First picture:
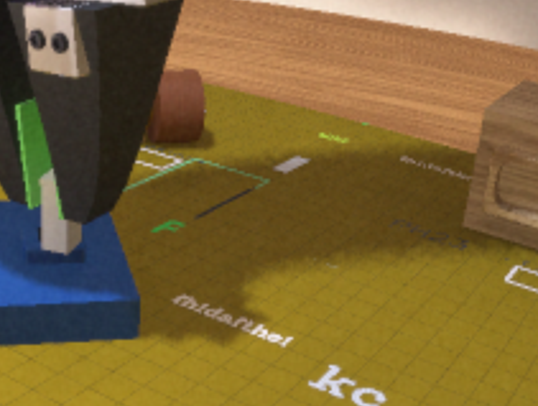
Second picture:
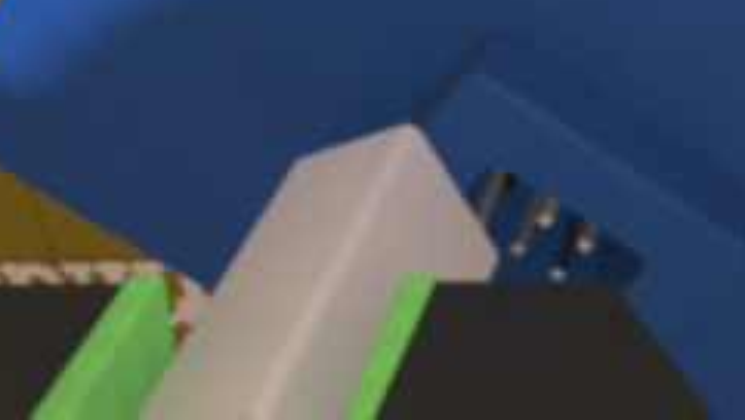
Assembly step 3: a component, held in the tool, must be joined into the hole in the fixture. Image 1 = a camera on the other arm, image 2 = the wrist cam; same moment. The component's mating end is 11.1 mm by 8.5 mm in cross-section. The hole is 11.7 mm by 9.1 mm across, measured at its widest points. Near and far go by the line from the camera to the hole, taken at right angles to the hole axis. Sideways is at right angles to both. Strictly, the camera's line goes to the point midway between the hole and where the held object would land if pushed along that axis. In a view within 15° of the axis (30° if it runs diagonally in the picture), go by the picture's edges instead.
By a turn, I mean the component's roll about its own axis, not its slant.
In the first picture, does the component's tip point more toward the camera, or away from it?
Away
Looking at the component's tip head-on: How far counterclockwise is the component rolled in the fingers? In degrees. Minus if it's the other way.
-23
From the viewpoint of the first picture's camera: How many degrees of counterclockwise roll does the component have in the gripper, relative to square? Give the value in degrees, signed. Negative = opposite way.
+23
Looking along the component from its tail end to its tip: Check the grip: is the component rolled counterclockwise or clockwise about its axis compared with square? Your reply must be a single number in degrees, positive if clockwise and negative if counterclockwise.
-23
